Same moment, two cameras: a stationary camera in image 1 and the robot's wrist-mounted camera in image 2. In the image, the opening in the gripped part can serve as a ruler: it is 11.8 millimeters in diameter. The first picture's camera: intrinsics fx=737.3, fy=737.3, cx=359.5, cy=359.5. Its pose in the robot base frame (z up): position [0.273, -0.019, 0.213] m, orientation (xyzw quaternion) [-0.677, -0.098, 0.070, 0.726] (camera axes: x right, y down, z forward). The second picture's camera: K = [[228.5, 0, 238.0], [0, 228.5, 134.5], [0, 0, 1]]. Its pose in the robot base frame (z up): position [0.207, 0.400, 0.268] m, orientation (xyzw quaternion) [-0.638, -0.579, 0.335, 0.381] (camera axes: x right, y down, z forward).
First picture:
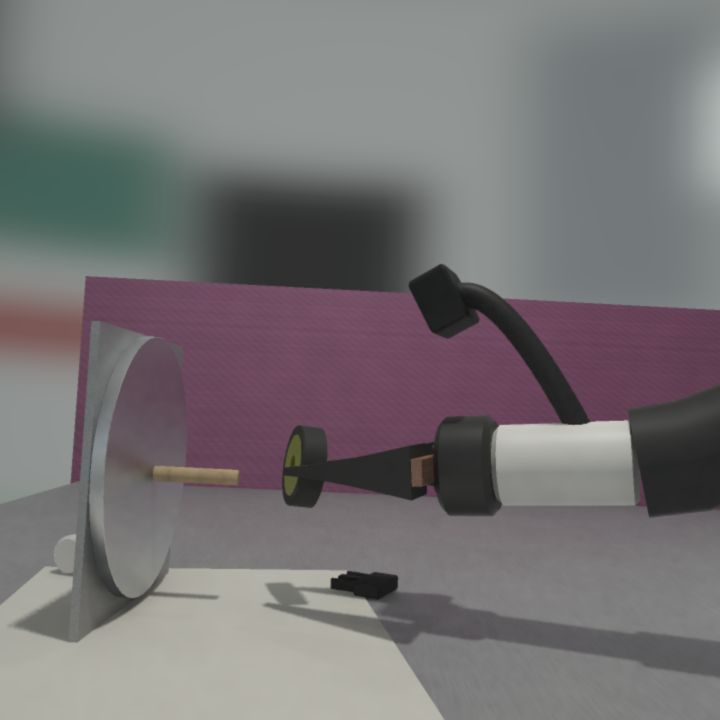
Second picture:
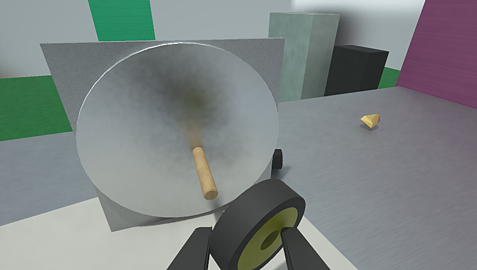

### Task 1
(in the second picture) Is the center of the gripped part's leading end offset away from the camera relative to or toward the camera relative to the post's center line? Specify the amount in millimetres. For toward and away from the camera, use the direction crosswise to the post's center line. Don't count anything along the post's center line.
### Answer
4.6 mm toward
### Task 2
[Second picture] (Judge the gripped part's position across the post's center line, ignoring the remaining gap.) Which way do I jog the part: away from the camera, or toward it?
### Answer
away
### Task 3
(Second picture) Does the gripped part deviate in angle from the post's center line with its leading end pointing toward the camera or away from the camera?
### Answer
toward
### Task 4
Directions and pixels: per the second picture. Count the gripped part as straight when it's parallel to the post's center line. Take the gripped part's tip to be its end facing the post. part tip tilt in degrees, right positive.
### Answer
-18
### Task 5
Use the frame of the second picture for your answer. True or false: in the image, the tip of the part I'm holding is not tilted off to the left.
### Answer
False
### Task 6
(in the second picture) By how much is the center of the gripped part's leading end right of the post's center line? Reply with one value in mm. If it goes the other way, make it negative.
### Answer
+15.5
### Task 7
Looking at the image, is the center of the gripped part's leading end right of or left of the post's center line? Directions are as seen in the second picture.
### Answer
right
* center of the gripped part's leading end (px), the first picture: (292, 464)
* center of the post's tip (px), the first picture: (238, 477)
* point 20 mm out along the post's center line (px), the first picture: (272, 479)
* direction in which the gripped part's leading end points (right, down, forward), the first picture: [-0.94, -0.17, -0.31]
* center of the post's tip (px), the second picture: (211, 195)
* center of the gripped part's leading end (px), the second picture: (249, 218)
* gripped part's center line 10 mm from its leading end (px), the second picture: (263, 232)
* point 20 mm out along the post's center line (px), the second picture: (218, 220)
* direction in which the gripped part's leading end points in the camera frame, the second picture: [-0.61, -0.47, 0.63]
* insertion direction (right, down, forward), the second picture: [-0.31, -0.47, 0.83]
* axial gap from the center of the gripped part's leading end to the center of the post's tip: 30.0 mm
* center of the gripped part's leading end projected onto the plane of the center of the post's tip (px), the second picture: (232, 180)
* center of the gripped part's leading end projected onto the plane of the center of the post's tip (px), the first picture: (243, 462)
